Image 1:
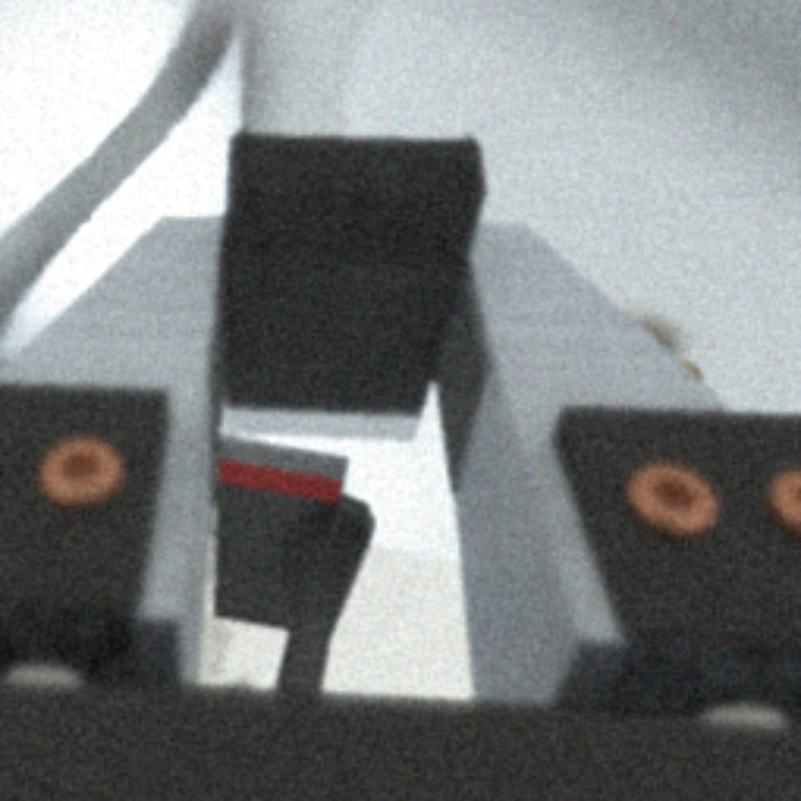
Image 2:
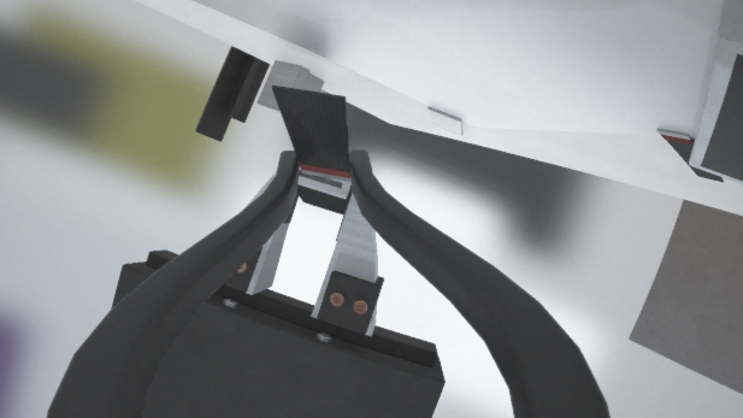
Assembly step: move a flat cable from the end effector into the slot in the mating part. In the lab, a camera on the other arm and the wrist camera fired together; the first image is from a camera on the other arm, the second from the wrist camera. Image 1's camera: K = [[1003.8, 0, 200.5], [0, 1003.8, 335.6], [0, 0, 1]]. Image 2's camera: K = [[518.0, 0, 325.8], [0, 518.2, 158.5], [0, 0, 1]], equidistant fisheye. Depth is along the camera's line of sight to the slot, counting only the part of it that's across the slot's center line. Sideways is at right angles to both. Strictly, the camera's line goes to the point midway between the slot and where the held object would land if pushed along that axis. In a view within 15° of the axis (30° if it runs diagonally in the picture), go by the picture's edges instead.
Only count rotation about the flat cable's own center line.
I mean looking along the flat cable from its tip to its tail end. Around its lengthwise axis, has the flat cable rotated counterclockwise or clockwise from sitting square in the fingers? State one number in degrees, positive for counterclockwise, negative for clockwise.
12
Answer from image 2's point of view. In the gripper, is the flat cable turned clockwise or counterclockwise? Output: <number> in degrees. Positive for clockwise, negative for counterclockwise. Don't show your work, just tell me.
12
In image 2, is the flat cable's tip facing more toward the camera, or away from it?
away
